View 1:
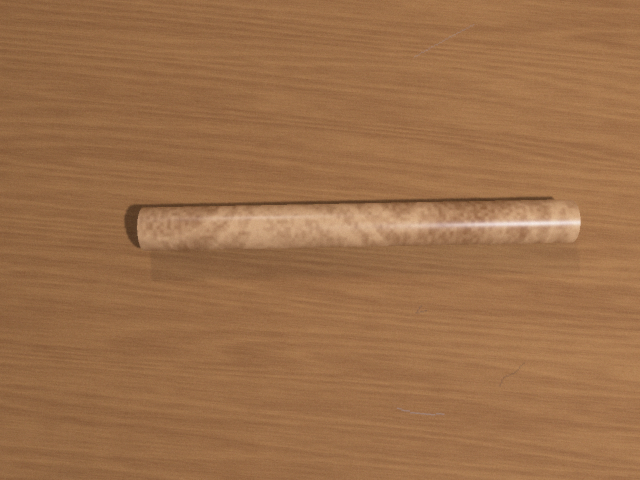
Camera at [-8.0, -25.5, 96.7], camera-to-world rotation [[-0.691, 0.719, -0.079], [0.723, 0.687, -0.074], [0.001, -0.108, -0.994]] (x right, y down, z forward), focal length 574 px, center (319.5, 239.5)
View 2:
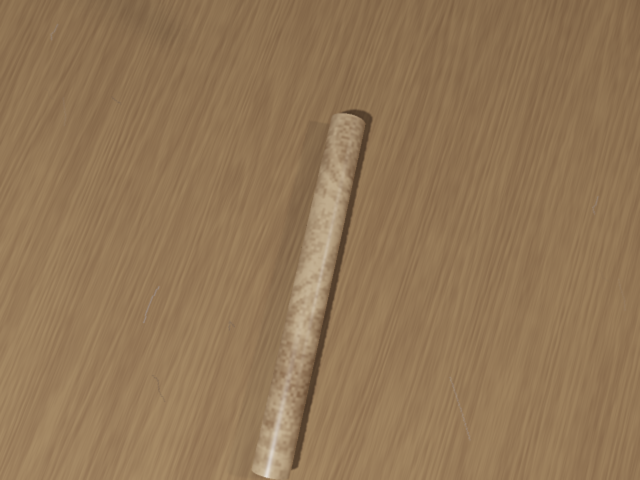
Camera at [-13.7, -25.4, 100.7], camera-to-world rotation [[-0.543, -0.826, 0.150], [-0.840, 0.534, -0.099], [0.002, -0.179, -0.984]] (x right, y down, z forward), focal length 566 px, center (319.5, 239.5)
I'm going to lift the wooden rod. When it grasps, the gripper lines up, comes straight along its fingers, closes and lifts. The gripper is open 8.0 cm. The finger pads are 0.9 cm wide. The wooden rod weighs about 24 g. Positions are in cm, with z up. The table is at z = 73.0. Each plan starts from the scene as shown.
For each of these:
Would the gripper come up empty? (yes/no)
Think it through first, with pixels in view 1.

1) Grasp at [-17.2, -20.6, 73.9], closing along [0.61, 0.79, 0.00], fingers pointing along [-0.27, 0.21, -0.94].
Open fingertips: [548, 124] and [588, 320]
Their height above the table: 0.9 cm
Way in: clear.
The fingers overlap it by 1.0 cm from their tips.
Width at the pads: 1.7 cm
Once gripped, the pads press on it about 5° from head-on.
Weight: about 24 g
Center of mass: [357, 225]
The pads can hold that.
Answer: no

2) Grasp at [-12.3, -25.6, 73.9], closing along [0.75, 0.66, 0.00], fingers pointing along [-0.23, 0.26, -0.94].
Open fingertips: [391, 323] and [396, 125]
Their height above the table: 0.9 cm
Way in: clear.
The fingers overlap it by 1.0 cm from their tips.
Width at the pads: 1.7 cm
Once gripped, the pads press on it about 5° from head-on.
Weight: about 24 g
Center of mass: [357, 225]
The pads can hold that.
Answer: no

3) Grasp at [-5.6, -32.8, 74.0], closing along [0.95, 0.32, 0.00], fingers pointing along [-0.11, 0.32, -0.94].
Open fingertips: [100, 310] and [192, 130]
Their height above the table: 1.0 cm
Way in: clear.
The fingers overlap it by 0.7 cm from their tips.
They meet a corner or a slope.
That's too steep for friction to hold.
Answer: yes

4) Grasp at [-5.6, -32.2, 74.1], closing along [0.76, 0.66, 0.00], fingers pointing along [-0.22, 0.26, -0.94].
Open fingertips: [149, 330] and [165, 130]
Their height above the table: 1.1 cm
Way in: clear.
The fingers overlap it by 0.8 cm from their tips.
Width at the pads: 1.6 cm
Once gripped, the pads press on it about 10° from head-on.
Weight: about 24 g
Center of mass: [357, 225]
The pads can hold that.
Answer: no

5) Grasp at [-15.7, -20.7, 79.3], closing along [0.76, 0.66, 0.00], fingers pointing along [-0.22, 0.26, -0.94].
Open fingertips: [609, 362] and [607, 103]
Their height above the table: 6.3 cm
Way in: clear.
Between the pads: nothing. They close 4.7 cm short of it.
Answer: yes

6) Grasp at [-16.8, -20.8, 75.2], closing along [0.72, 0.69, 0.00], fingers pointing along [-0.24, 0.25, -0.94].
Open fingertips: [575, 327] and [566, 117]
Their height above the table: 2.2 cm
Way in: clear.
Between the pads: nothing. They close 0.3 cm short of it.
Answer: yes
